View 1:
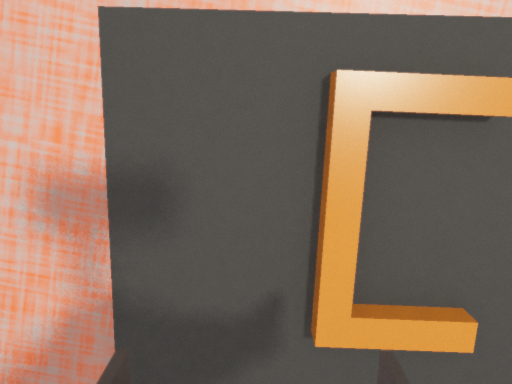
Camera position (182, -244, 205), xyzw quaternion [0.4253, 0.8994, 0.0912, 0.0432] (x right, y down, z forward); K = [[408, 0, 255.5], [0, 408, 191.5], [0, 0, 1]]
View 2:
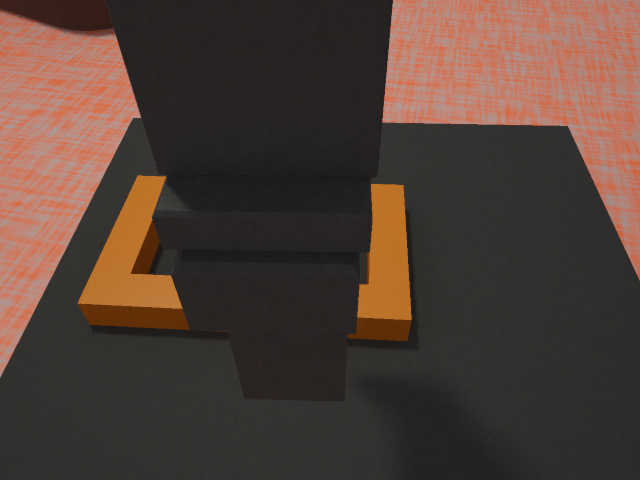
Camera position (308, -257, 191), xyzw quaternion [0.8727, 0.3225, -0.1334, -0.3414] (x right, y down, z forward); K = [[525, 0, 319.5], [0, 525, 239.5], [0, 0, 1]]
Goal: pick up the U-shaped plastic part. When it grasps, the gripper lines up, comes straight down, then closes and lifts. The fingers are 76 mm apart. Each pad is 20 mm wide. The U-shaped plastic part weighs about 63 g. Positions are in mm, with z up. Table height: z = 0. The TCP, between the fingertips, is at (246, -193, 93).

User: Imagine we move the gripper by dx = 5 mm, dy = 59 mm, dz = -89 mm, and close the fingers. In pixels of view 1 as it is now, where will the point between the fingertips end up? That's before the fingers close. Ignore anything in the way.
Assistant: (333, 340)

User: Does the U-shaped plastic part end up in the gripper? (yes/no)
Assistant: no
